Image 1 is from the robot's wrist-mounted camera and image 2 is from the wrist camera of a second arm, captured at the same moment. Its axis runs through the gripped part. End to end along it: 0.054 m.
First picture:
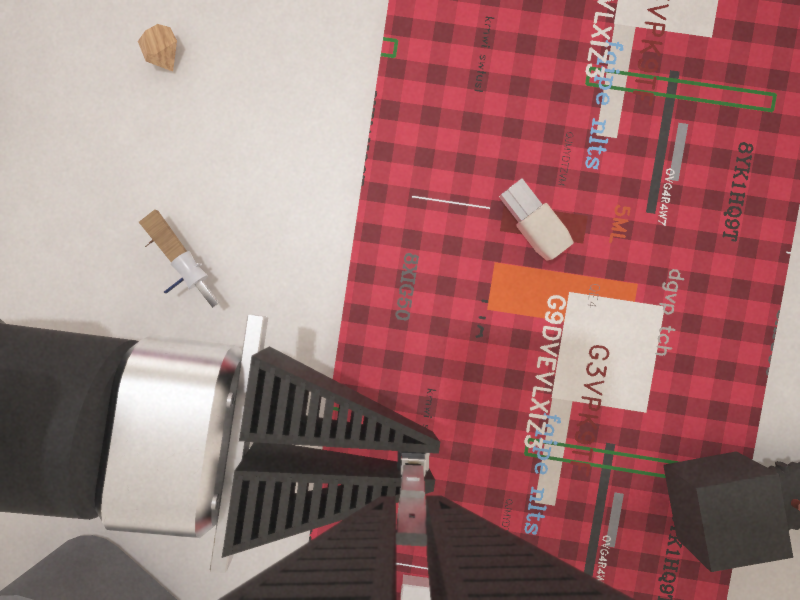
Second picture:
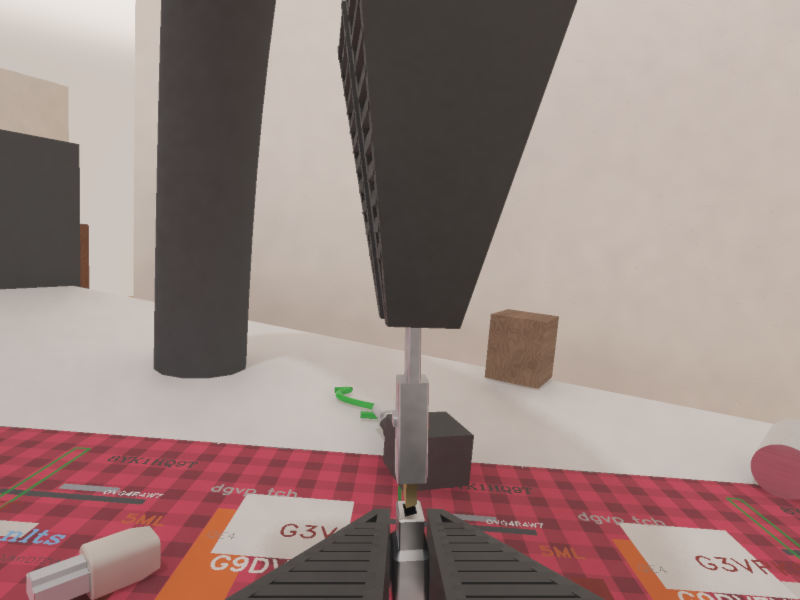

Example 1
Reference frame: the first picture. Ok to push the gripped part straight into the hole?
Yes. It's lined up and straight, so slide it straight in.
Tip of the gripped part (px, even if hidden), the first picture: [412, 469]
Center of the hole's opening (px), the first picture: [413, 467]
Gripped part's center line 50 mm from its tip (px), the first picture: [411, 531]
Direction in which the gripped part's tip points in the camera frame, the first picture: [0.03, 0.03, 1.00]
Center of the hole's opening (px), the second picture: [409, 509]
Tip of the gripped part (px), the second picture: [410, 501]
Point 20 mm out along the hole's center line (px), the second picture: [411, 431]
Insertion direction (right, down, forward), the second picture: [-0.01, 0.99, 0.14]
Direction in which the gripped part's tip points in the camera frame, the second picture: [-0.01, 0.99, 0.14]
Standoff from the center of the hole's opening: 2 mm
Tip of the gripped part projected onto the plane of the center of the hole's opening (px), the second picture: [410, 509]
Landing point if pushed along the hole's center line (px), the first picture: [413, 467]
